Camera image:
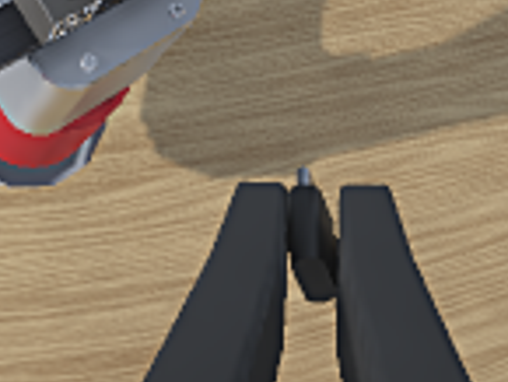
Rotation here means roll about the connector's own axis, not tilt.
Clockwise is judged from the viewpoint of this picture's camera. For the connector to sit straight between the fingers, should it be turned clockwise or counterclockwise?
Clockwise
